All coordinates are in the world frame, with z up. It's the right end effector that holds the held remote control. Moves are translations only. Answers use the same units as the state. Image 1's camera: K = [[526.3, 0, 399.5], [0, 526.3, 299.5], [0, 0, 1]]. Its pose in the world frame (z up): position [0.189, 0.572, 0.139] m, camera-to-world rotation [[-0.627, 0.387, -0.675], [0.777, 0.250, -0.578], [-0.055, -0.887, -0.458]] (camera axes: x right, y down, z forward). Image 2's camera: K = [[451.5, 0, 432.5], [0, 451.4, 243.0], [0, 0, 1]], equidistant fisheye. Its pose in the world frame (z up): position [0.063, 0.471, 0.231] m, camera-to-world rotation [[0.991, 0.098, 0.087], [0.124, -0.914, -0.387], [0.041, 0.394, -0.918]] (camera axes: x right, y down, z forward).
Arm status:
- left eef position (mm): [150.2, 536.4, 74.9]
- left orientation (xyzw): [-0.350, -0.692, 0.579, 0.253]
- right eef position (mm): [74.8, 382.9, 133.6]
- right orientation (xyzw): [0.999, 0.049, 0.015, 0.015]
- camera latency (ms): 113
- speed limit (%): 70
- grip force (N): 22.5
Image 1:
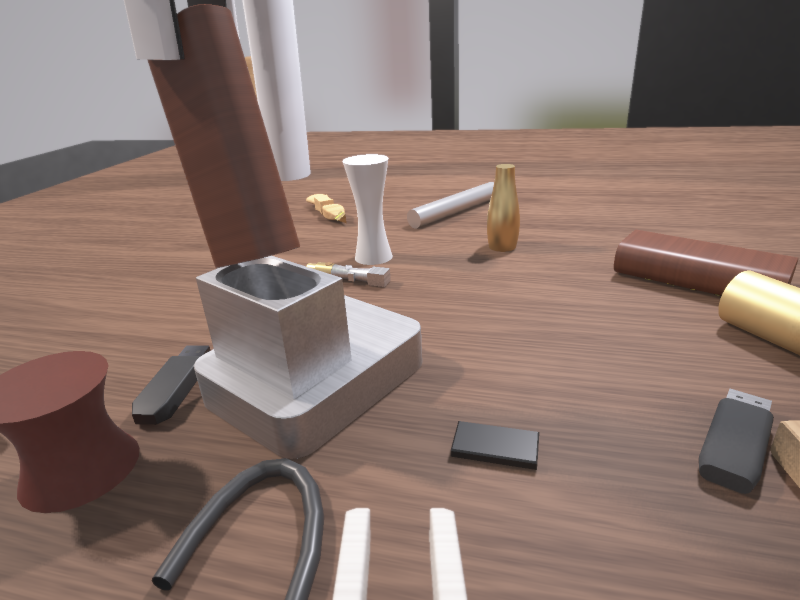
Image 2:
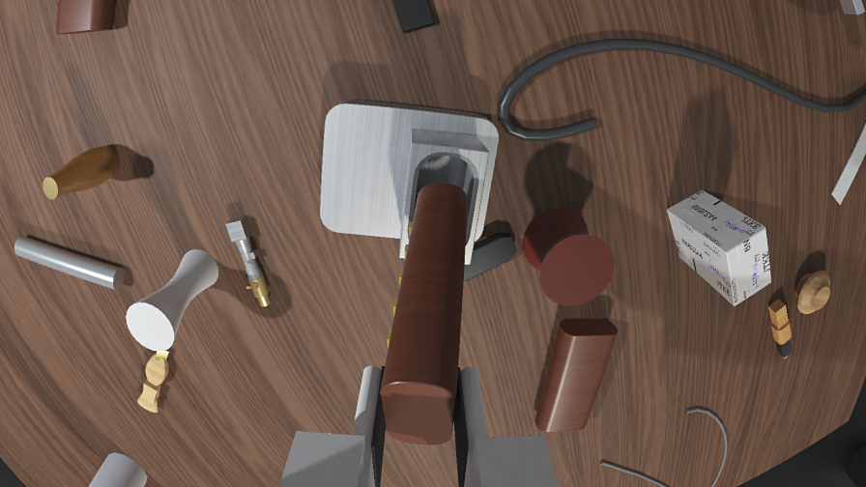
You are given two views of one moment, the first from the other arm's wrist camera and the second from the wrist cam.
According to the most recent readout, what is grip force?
22.5 N

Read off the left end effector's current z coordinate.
74.9 mm

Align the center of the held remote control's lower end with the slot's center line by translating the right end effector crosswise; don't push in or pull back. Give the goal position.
[75.0, 387.2, 133.6]
